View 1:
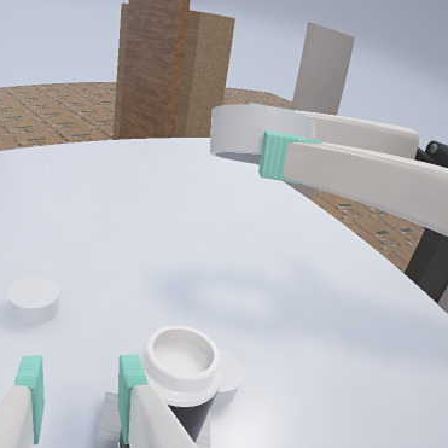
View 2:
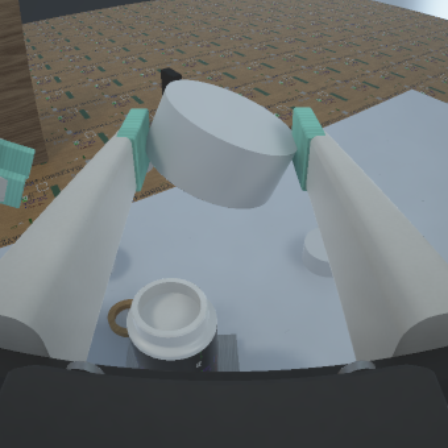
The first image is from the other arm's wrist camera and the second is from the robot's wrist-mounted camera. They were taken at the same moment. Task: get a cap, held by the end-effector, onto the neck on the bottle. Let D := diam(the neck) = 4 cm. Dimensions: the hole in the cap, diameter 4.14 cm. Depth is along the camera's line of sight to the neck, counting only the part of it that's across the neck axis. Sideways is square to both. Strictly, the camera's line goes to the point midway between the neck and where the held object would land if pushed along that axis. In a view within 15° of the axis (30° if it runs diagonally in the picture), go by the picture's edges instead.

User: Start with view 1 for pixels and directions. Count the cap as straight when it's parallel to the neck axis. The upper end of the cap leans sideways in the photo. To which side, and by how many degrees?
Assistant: Left, 8°
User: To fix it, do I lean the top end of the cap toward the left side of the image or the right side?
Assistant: Right side
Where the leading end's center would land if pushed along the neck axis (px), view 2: [214, 331]
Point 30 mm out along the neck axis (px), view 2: [163, 267]
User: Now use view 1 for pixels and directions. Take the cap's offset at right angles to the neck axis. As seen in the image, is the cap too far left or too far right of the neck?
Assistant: Too far right
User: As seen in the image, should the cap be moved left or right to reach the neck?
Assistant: Left
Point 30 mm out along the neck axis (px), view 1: [196, 305]
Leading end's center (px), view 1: [261, 160]
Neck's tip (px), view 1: [183, 350]
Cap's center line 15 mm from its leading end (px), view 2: [227, 126]
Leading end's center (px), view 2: [209, 164]
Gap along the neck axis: 98.6 mm
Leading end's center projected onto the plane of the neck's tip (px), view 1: [213, 327]
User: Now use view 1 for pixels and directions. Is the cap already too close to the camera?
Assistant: No
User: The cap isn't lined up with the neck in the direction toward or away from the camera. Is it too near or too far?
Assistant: Too far
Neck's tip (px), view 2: [169, 305]
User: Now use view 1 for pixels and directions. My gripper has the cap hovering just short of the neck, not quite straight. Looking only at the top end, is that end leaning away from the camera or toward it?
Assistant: Away from the camera.
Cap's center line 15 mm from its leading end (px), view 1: [263, 127]
